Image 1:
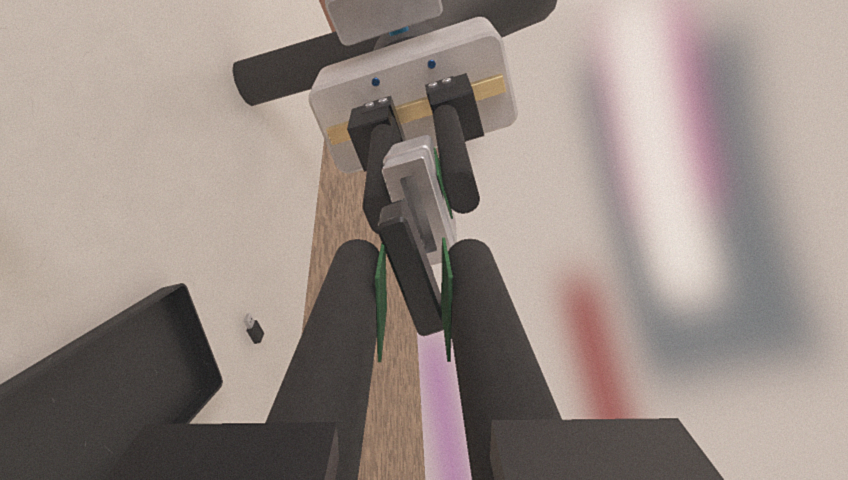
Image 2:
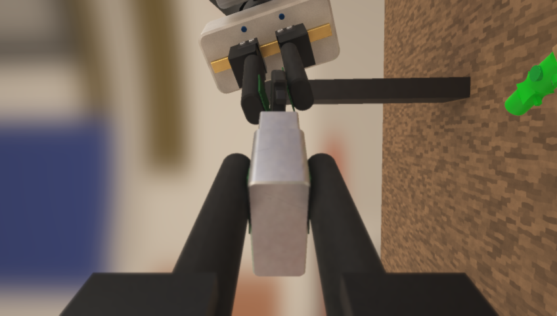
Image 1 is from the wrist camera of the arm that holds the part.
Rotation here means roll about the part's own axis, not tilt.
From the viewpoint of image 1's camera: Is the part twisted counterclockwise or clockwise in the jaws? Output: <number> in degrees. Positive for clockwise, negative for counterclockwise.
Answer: -19
